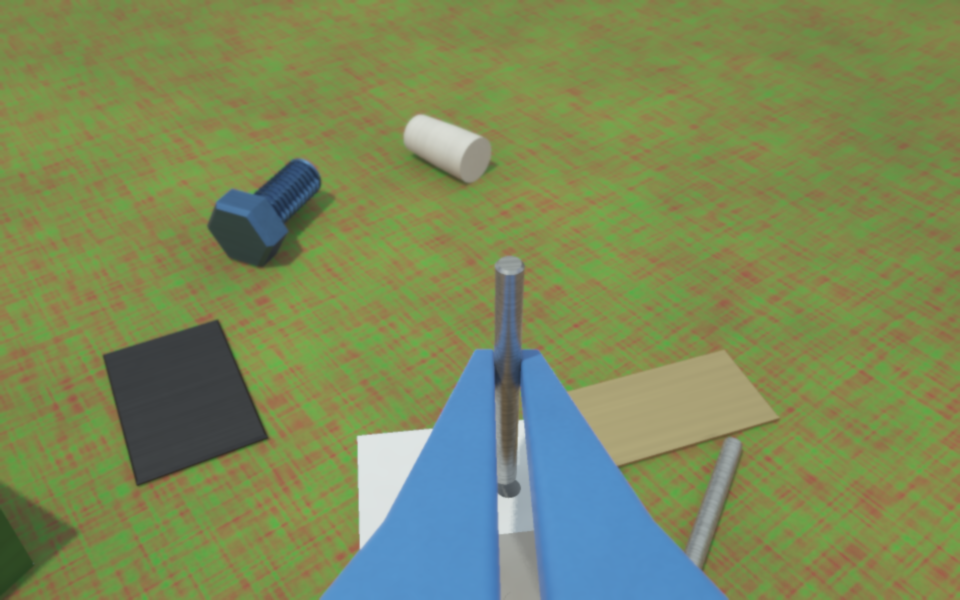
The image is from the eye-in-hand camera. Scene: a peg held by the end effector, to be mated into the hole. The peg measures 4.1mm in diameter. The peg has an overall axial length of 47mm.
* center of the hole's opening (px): (508, 487)
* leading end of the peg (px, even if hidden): (504, 476)
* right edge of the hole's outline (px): (520, 488)
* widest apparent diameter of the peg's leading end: 19 px
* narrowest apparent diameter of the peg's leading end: 15 px
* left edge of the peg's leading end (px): (495, 475)
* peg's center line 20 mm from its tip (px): (506, 397)
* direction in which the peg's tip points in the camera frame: [0.00, 0.76, 0.65]
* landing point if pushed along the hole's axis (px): (504, 487)

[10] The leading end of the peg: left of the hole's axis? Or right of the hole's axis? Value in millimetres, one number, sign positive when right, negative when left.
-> -1
